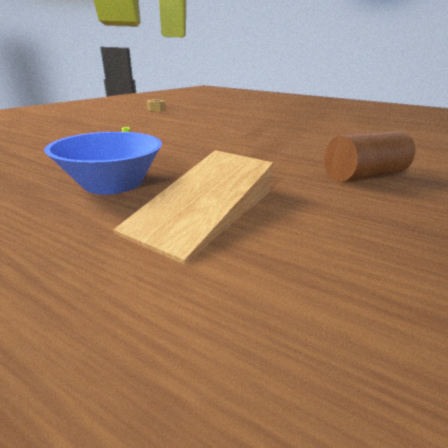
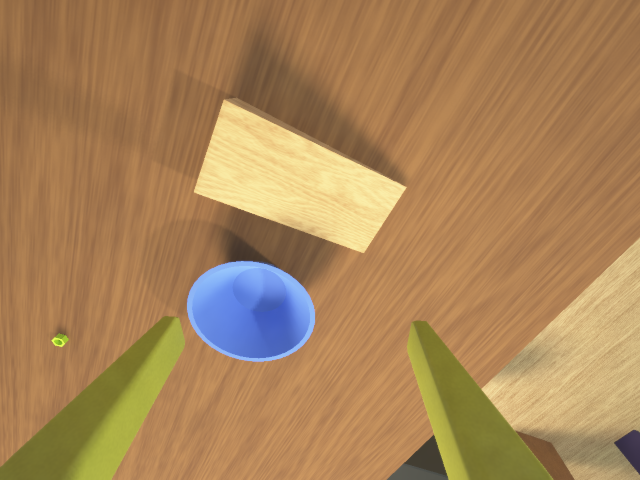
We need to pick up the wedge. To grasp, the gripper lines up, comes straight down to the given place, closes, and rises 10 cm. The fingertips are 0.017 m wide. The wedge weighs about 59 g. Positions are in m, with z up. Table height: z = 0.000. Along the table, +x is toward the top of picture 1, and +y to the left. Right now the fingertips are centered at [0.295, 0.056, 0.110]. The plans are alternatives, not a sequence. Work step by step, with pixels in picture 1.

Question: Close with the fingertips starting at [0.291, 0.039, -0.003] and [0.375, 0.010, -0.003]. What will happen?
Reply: Open fingertips: [189, 213] and [227, 174]
Their height above the table: -0.003 m
Way in: a finger hits the wedge at [196, 195].
Answer: A finger hits the wedge on the way in.

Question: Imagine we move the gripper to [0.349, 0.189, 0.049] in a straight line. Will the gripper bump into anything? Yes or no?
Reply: Path of the gripper's tip: [153, 33] to [12, 119]
Height above the table: 0.110 m to 0.049 m
Nothing is in the way.
Answer: No
